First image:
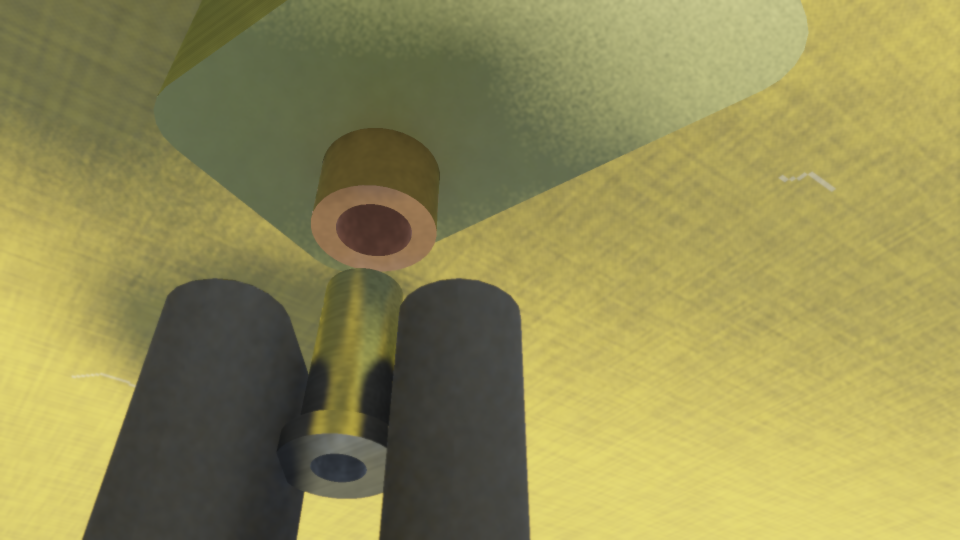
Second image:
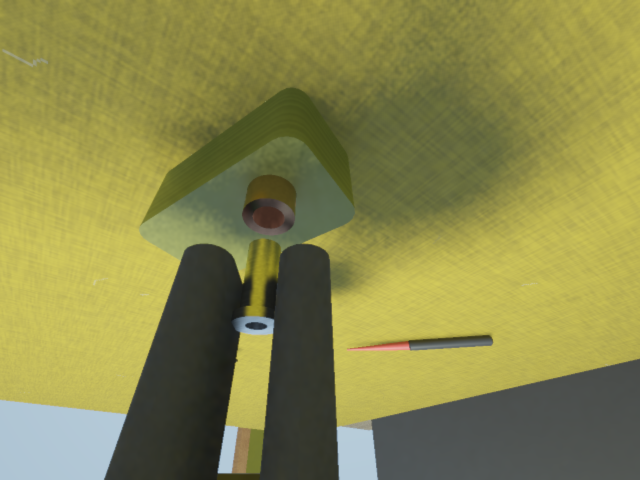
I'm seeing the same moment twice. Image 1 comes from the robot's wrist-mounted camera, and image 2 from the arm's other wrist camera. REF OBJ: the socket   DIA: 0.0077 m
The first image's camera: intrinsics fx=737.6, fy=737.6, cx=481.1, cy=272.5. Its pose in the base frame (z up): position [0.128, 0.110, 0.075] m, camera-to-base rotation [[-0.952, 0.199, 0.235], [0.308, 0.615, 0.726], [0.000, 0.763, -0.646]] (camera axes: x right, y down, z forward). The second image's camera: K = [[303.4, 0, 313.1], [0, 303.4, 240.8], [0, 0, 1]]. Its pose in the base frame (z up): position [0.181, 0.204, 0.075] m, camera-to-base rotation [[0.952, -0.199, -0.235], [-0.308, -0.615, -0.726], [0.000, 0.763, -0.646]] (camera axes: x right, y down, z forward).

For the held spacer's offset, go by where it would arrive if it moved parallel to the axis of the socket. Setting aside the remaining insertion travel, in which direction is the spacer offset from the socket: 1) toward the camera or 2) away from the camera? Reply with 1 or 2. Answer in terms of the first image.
1

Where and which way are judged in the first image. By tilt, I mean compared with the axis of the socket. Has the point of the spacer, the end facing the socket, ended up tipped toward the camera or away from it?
Away from it

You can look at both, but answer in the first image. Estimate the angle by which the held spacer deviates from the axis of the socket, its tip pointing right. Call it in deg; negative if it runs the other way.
+1
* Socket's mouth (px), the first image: [374, 231]
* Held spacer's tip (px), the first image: [364, 295]
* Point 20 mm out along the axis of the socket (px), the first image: [351, 404]
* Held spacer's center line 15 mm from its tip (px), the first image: [343, 434]
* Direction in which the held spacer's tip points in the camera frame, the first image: [0.00, -0.71, 0.70]
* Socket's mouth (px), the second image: [268, 218]
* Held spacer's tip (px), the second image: [265, 248]
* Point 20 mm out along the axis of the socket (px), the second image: [259, 289]
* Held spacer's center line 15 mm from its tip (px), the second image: [257, 311]
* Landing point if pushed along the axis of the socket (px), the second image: [268, 219]
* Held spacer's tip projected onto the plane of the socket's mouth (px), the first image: [373, 226]
